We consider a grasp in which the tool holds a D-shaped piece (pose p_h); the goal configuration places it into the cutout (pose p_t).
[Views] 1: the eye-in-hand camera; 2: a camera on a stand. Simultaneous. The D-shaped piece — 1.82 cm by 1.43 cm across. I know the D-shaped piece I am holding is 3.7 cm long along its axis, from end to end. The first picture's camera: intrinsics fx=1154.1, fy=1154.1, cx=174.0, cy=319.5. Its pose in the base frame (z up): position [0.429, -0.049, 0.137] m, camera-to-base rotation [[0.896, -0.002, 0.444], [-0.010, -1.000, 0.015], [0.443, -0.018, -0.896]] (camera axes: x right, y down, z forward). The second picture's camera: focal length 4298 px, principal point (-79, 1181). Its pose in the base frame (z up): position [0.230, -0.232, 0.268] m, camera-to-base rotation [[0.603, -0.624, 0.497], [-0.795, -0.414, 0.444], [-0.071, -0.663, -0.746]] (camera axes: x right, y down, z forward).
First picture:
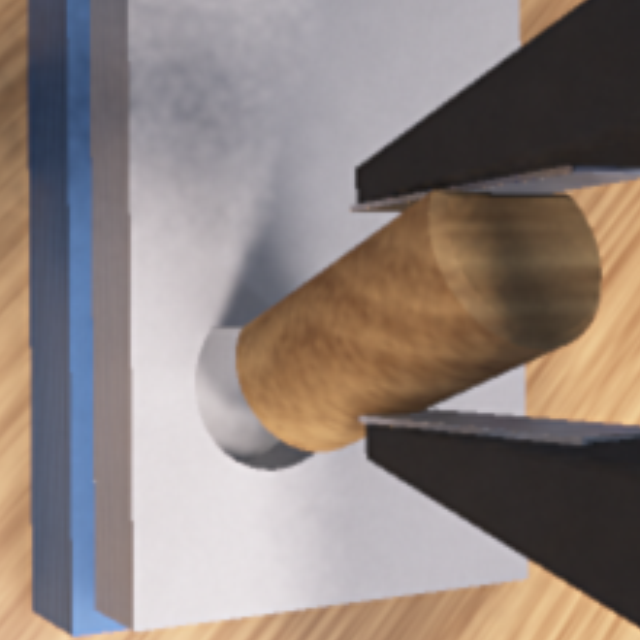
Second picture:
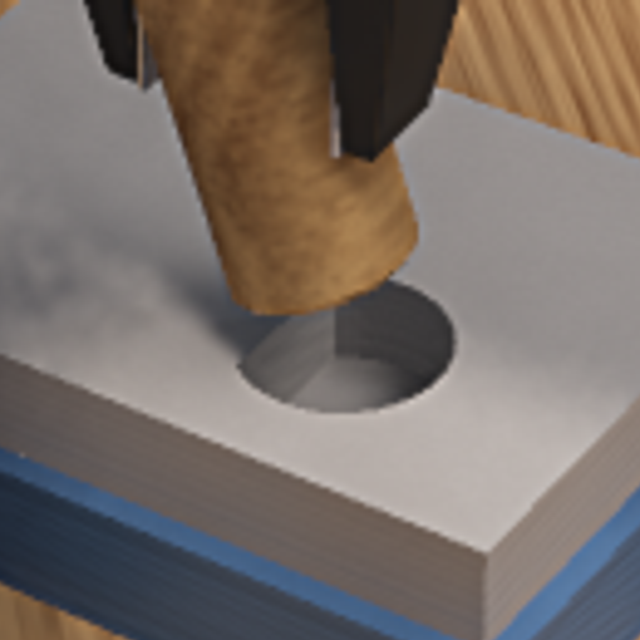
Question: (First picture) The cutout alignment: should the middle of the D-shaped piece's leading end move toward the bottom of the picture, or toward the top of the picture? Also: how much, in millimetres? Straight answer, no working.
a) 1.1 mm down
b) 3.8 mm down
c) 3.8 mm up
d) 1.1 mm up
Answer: a

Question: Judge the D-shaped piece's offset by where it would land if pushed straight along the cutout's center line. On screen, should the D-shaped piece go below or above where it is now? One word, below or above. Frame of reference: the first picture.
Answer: below

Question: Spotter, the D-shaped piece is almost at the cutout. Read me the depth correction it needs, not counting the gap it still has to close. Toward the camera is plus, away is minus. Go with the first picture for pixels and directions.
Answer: -1.3 mm

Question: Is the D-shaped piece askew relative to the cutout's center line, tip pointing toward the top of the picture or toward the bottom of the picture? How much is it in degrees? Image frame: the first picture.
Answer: 19 deg down

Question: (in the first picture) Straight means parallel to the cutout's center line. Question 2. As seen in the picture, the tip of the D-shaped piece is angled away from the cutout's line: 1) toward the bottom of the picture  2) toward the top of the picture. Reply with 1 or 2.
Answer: 1

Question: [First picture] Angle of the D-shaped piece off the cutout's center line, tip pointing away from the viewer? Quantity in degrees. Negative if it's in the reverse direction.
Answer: 2

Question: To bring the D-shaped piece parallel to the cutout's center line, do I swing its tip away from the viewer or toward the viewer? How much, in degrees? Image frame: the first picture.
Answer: 2 deg toward
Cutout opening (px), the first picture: (273, 382)
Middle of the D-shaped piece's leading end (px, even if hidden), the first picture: (304, 374)
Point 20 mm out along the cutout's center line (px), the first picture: (375, 388)
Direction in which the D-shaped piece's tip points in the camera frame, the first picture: [-0.41, 0.34, 0.85]
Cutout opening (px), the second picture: (343, 342)
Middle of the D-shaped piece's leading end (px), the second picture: (325, 269)
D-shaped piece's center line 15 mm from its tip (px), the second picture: (279, 121)
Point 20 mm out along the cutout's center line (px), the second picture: (344, 161)
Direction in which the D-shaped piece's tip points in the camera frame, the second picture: [0.33, 0.76, 0.57]
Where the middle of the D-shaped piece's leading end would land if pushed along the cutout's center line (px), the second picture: (325, 345)
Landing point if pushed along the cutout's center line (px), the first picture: (264, 372)
